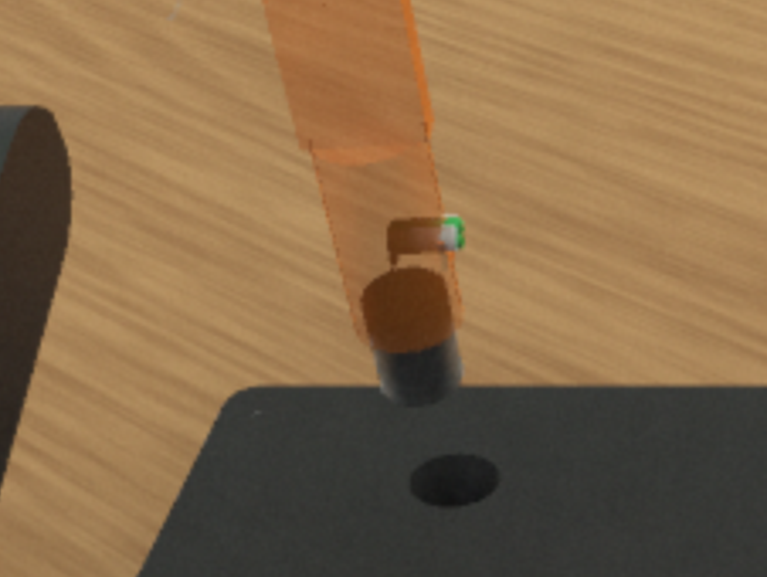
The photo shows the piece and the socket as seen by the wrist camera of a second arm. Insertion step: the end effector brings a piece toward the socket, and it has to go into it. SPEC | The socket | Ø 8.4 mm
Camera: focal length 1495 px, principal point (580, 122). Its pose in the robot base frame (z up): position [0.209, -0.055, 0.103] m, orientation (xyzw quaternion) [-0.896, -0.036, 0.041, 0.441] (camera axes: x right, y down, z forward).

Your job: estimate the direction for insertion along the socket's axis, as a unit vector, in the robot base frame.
[0.02, -0.28, -0.96]
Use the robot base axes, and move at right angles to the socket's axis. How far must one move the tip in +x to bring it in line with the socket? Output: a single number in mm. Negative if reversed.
2.0
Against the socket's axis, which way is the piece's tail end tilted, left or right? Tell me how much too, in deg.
left, 6.2°
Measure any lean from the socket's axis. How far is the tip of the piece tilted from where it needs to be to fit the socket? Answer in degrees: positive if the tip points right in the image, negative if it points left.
+6.2°
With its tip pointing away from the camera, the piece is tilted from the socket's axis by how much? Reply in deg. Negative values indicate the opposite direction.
11.6
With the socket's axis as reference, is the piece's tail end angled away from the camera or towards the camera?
towards
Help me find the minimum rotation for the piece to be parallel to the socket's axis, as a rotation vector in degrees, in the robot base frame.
[-13, 3, -1]
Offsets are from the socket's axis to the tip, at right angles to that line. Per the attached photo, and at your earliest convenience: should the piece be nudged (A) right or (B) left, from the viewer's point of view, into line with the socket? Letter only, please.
A
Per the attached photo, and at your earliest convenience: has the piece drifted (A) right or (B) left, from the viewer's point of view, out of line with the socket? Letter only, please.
B
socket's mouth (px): (454, 479)
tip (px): (422, 379)
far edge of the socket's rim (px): (452, 454)
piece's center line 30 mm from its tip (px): (358, 93)
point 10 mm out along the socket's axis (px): (447, 384)
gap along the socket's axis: 11.1 mm
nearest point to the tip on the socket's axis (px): (446, 373)
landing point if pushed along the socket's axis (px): (430, 485)
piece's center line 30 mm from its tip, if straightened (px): (398, 56)
